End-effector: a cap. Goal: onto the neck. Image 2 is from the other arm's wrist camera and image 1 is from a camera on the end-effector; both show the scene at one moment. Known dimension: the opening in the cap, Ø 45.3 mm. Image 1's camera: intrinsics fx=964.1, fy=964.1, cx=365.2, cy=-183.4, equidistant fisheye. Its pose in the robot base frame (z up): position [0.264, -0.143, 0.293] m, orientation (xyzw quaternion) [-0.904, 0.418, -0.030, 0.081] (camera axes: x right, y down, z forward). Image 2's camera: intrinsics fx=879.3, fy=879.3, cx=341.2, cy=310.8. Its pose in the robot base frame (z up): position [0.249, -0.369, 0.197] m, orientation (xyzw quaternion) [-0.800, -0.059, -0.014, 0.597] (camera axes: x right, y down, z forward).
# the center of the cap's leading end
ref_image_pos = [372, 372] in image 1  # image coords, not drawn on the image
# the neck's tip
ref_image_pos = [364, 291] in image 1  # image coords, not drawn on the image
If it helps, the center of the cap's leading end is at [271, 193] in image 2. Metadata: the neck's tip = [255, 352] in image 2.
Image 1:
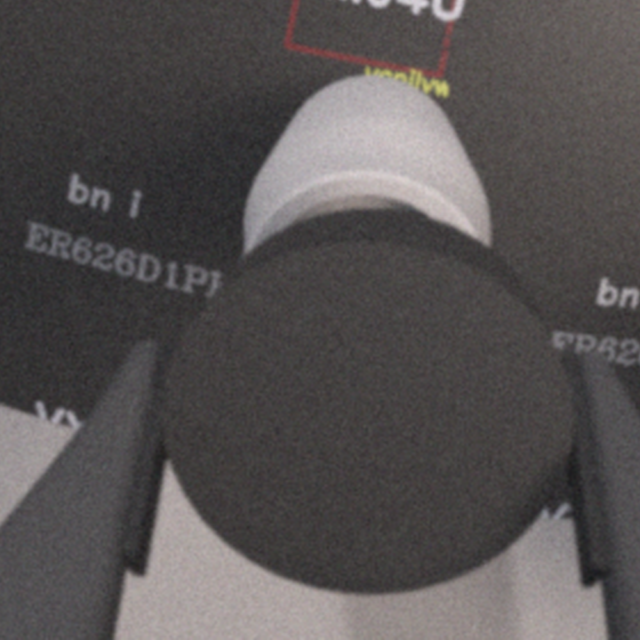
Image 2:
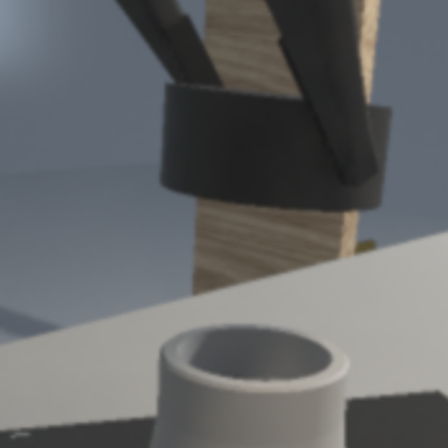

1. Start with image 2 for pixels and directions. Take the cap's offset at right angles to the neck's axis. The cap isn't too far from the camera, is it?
No, it isn't.
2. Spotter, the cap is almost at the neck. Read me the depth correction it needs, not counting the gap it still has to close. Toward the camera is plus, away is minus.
-1.2 mm
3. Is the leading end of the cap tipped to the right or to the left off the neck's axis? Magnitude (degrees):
Left, 1.0 degrees
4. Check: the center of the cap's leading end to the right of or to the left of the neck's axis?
Right
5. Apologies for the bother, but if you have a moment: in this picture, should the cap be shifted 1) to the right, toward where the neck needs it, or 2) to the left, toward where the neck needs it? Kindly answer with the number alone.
2
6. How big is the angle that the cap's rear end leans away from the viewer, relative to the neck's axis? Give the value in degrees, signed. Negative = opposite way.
2.4
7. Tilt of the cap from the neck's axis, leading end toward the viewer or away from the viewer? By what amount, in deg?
Toward, 2.4 degrees
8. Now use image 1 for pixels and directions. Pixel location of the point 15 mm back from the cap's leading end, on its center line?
[367, 413]
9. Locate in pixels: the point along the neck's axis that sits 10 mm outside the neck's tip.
[363, 310]
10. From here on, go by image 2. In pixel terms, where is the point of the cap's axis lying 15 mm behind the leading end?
[277, 124]
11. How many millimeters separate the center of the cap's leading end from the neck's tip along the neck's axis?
37.8 mm
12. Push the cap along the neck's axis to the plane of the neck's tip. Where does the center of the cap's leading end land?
[260, 354]
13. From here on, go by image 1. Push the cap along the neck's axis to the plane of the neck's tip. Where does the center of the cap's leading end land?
[373, 290]
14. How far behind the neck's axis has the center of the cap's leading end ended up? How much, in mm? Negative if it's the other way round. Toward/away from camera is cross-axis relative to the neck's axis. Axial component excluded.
-0.3
